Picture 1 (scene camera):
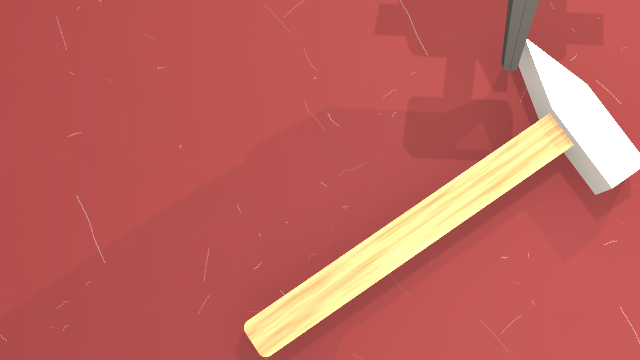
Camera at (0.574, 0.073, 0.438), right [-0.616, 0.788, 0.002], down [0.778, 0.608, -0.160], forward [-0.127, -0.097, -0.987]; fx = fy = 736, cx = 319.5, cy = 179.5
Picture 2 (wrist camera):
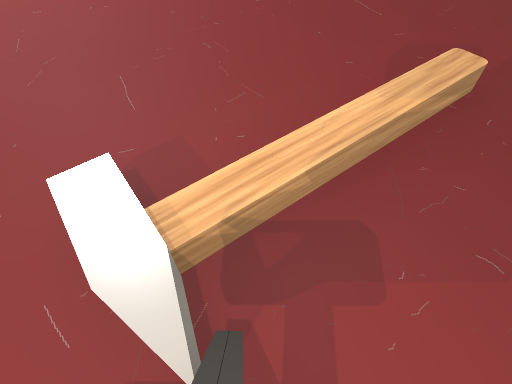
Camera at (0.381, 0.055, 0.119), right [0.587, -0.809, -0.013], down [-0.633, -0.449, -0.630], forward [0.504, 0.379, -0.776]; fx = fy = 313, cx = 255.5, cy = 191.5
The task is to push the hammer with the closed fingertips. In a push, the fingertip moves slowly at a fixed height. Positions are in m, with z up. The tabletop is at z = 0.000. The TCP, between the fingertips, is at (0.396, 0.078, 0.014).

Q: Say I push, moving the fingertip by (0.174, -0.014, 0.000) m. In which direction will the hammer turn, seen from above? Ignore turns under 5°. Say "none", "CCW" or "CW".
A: none

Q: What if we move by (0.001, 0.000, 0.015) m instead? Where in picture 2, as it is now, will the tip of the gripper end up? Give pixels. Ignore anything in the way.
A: (227, 320)
